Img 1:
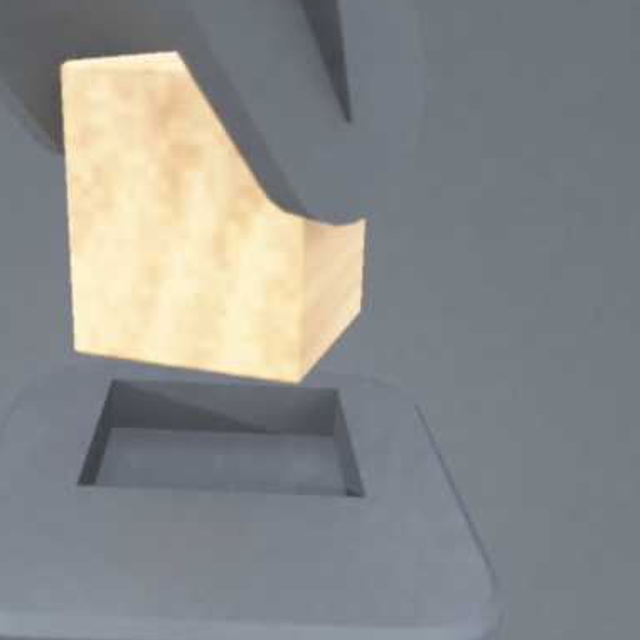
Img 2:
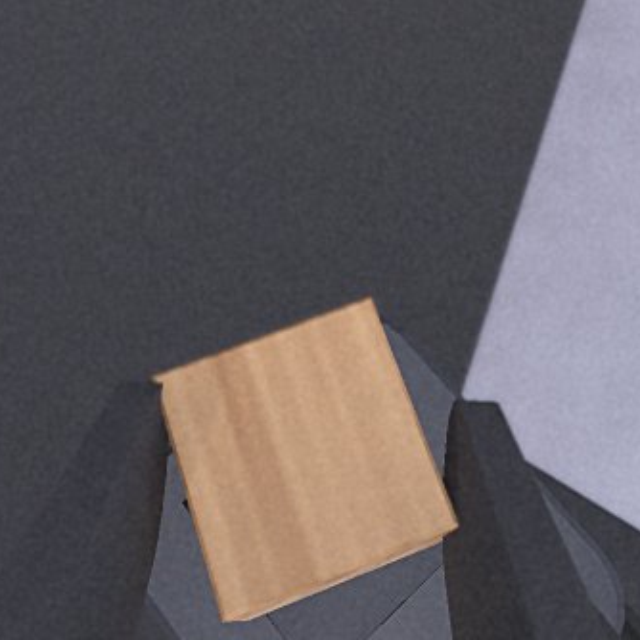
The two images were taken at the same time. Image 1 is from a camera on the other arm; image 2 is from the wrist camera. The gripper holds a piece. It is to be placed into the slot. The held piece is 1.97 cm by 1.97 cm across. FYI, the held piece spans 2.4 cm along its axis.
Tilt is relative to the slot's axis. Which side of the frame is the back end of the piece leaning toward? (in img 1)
Left
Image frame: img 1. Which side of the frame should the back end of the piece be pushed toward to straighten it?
Right
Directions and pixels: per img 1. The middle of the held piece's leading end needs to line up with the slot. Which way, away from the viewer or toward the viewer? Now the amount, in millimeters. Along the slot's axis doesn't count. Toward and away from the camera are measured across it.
3.1 mm toward
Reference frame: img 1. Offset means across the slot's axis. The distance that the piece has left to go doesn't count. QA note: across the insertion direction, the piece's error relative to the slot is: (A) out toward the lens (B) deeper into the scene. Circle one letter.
B
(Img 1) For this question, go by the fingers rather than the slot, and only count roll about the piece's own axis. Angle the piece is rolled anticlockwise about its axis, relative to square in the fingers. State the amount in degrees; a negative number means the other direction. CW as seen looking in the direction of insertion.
23
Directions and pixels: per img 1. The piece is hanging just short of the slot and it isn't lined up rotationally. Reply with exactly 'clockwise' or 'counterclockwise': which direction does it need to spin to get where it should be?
counterclockwise
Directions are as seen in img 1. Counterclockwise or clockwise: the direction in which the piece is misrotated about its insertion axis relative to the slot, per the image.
clockwise
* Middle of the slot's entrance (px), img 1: (223, 430)
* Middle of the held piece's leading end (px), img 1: (226, 332)
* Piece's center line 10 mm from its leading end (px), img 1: (227, 223)
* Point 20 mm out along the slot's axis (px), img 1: (233, 210)
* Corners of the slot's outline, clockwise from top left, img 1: (112, 379), (337, 388), (366, 497), (76, 485)
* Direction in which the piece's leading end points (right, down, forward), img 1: [-0.01, 0.95, 0.32]
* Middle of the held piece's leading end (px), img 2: (311, 480)
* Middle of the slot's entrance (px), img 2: (331, 513)
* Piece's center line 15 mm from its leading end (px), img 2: (305, 462)
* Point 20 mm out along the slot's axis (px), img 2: (333, 489)
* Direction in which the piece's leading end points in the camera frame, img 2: [0.01, 0.44, 0.90]
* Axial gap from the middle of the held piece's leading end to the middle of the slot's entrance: 8.3 mm
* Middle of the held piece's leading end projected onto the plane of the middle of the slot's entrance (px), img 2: (311, 491)
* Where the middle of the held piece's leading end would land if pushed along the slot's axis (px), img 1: (223, 417)
